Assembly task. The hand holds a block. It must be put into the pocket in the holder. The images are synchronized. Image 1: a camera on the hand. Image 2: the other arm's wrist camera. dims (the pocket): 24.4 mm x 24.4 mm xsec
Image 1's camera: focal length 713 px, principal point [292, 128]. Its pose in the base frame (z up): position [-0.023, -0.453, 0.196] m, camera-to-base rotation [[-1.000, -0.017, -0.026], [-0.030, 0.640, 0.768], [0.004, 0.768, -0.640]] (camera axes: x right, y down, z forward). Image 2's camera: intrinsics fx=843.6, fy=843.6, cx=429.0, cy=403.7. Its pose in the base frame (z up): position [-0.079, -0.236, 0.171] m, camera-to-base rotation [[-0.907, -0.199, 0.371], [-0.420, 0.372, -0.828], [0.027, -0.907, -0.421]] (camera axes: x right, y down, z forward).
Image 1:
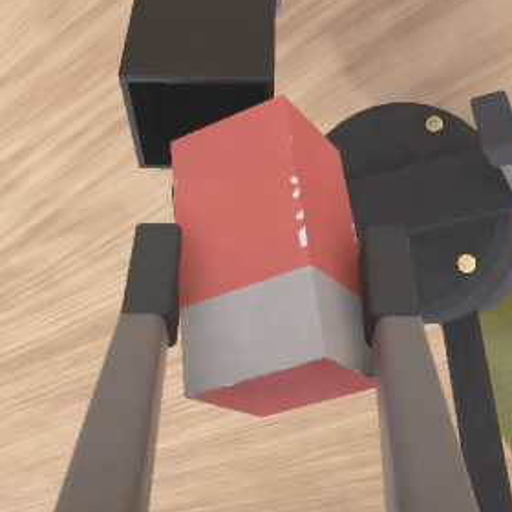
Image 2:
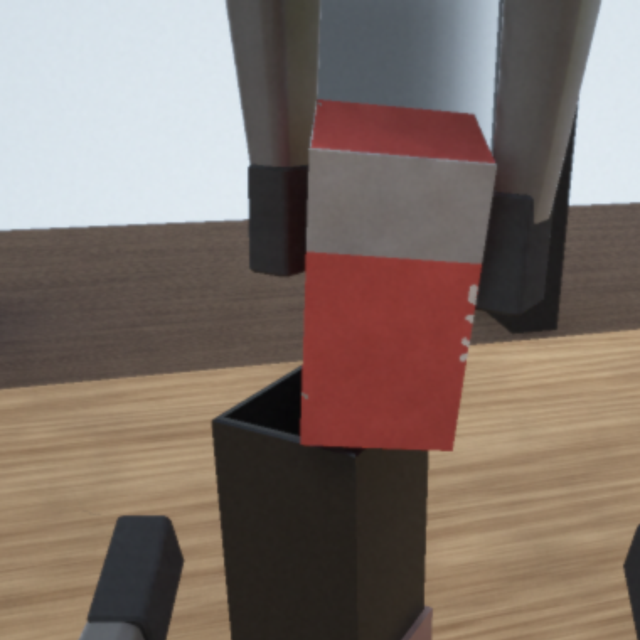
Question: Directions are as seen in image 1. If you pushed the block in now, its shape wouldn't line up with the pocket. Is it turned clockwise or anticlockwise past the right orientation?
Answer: It's turned anticlockwise past it.
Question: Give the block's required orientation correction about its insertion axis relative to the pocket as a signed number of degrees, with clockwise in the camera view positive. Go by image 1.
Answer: 30°
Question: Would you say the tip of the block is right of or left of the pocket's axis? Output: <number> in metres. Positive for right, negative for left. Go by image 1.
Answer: 0.0109
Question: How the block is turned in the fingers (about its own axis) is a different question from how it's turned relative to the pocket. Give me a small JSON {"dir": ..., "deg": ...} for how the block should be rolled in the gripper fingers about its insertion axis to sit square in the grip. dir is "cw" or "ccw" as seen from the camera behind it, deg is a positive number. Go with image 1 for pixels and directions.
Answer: {"dir": "cw", "deg": 29}
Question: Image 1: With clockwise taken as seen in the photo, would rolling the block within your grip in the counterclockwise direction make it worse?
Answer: Yes
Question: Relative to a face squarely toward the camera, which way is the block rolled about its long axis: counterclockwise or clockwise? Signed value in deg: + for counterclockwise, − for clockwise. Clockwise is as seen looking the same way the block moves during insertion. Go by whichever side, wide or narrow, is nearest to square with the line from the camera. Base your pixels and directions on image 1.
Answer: 26
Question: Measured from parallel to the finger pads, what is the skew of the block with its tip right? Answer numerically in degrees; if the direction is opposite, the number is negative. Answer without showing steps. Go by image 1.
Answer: -8
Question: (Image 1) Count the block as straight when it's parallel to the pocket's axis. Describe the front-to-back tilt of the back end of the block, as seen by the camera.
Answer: Leaning away from the camera
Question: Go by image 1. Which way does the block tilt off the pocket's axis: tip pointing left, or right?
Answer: Left
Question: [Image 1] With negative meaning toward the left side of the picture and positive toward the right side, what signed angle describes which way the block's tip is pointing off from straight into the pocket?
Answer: -8°
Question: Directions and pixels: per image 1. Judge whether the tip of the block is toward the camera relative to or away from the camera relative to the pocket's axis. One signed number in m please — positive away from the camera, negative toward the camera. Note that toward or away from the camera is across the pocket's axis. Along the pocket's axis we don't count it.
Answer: 0.0009
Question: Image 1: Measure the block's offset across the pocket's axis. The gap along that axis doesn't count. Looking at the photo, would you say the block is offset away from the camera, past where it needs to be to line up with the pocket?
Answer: Yes
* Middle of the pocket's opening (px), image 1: [201, 127]
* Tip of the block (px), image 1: [258, 145]
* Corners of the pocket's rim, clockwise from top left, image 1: [127, 82], [266, 84], [265, 167], [144, 165]
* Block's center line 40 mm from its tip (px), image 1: [286, 357]
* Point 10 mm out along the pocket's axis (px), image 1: [197, 170]
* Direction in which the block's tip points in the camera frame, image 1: [-0.14, -0.82, 0.55]
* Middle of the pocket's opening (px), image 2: [325, 404]
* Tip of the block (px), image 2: [375, 406]
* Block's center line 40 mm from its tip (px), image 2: [396, 166]
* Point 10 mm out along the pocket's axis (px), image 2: [323, 350]
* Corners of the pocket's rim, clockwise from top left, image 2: [223, 417], [303, 367], [419, 392], [352, 449]
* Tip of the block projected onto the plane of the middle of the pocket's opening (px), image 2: [375, 421]
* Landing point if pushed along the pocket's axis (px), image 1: [258, 134]
